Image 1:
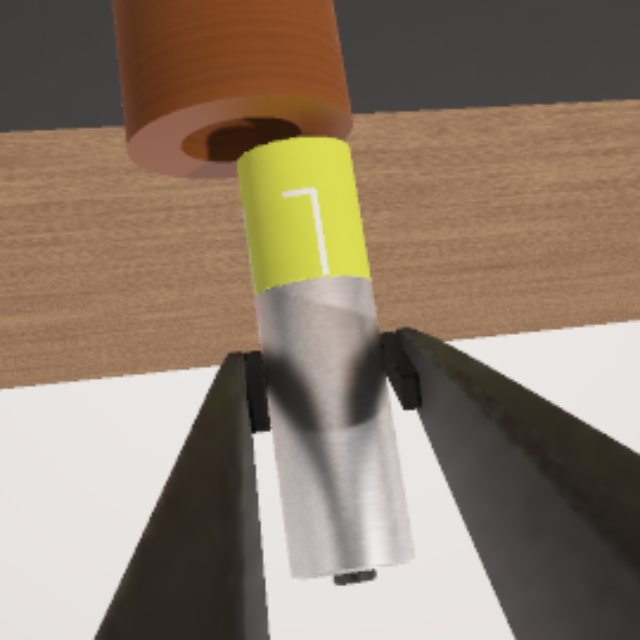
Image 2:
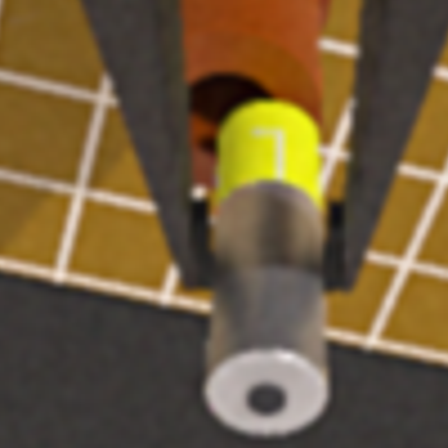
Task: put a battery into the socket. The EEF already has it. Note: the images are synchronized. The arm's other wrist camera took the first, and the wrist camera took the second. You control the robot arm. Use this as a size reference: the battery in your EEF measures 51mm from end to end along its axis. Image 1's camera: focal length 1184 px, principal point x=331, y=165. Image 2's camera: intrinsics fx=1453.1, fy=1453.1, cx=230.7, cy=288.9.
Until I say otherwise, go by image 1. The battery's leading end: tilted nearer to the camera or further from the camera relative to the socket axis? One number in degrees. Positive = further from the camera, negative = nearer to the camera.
-2
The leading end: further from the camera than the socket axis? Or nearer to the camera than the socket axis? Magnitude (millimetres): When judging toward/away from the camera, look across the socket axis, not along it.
4 mm further
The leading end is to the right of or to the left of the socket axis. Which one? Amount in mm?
6 mm right
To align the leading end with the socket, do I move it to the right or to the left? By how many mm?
6 mm left
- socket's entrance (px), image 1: x=241, y=140
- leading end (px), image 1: x=292, y=154
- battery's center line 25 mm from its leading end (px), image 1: x=321, y=351
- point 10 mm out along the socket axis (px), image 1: x=251, y=218
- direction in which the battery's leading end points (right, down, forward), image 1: [-0.15, -0.94, 0.29]
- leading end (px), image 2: x=269, y=141
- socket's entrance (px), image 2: x=226, y=114
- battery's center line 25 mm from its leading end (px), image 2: x=268, y=256
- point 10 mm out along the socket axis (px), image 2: x=224, y=156
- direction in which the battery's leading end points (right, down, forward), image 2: [0.03, -0.68, 0.73]
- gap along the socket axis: 1 mm
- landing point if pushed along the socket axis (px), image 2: x=269, y=136
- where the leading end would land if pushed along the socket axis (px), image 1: x=291, y=144
